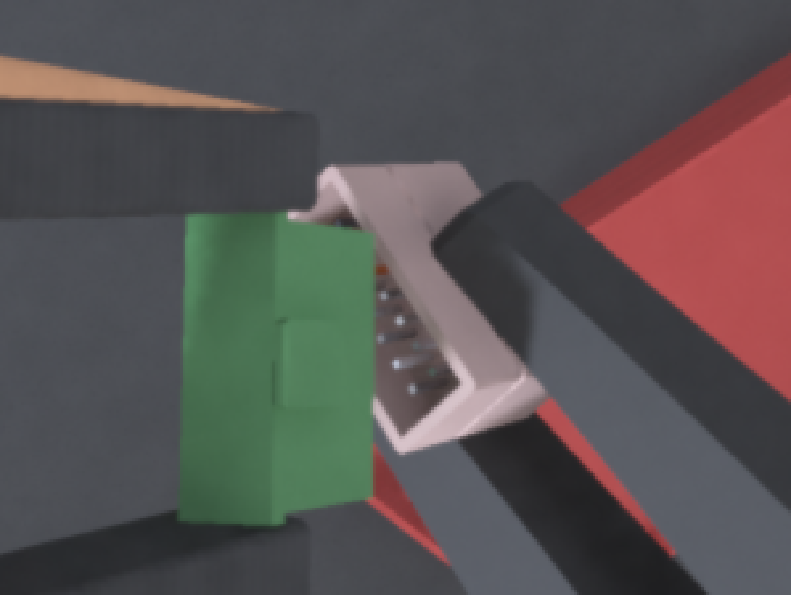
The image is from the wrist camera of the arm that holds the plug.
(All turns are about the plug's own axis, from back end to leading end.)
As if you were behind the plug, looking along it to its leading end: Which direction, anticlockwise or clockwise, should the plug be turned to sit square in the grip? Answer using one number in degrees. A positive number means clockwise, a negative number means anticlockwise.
4
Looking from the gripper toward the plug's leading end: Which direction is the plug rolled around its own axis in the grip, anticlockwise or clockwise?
Anticlockwise
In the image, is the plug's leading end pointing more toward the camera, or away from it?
Away
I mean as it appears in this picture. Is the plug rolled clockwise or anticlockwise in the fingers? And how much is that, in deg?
4° anticlockwise
